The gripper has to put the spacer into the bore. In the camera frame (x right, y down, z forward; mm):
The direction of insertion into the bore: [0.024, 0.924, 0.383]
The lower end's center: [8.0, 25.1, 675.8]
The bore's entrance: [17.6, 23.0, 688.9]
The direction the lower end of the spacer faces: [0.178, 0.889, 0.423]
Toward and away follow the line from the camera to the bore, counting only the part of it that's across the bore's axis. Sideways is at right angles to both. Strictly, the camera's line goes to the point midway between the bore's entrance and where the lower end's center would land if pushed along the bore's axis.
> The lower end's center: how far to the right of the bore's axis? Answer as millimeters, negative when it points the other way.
-9.4
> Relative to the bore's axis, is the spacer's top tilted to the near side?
Yes
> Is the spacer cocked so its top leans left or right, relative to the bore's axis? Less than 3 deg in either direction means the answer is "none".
Left
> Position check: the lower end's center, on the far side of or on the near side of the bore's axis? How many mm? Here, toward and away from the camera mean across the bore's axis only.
13.0 mm to the near side
